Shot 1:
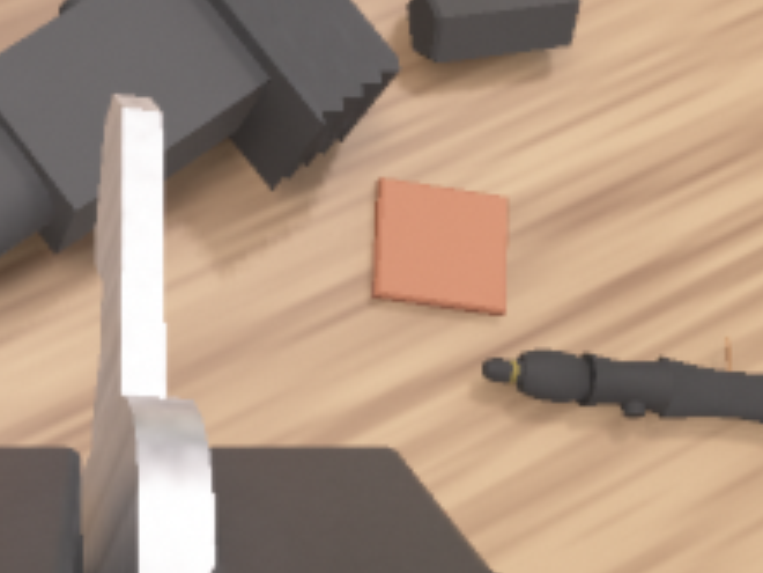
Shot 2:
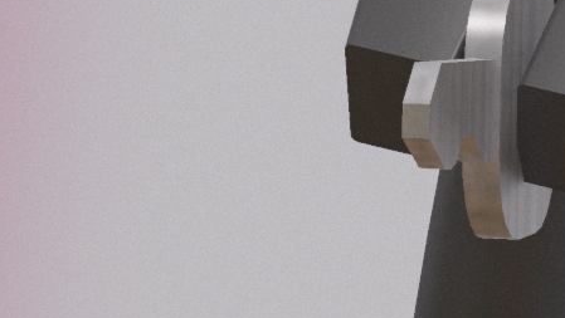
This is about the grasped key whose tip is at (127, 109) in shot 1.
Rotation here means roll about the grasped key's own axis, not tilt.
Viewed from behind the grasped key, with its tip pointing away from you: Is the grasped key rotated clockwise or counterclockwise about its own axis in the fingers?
clockwise

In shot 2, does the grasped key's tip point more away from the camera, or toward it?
toward

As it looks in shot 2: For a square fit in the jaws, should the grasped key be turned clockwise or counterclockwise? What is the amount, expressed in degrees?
clockwise, 11 degrees
